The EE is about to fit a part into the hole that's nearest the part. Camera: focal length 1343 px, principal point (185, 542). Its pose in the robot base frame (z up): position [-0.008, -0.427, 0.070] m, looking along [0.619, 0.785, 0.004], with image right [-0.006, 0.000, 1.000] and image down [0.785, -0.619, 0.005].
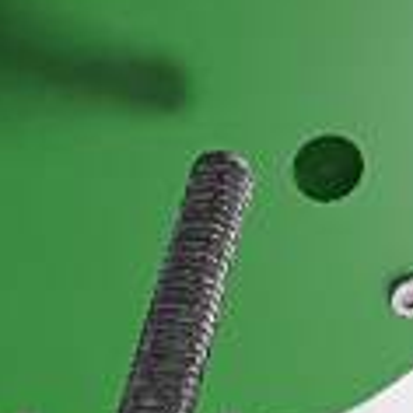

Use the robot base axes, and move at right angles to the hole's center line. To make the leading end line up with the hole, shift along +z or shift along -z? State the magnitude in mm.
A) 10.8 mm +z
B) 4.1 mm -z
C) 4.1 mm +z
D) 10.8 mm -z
A

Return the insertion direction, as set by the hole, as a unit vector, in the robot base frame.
[-0.01, 1.00, 0.00]

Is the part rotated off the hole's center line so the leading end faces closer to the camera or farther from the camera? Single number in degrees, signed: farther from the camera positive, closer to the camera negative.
-14

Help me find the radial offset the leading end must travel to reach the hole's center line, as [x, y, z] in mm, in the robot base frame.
[4.0, 0.1, 10.8]

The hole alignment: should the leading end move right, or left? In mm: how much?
Right, 9.9 mm

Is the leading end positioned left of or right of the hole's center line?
Left

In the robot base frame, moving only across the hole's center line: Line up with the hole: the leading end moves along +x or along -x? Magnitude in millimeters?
+x, 4.0 mm

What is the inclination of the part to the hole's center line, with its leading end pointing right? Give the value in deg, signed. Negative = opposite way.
+14

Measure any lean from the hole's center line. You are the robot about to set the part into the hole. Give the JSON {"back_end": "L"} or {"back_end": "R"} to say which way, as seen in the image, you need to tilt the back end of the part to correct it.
{"back_end": "R"}

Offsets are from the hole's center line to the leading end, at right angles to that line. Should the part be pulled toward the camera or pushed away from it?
pushed

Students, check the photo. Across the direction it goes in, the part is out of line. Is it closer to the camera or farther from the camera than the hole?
Closer
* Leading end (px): (223, 173)
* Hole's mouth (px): (328, 169)
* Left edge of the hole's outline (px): (292, 174)
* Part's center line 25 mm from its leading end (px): (166, 375)
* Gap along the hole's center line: 10.4 mm
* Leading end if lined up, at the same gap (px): (337, 214)
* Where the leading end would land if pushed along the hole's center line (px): (220, 129)
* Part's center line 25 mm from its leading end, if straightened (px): (230, 309)
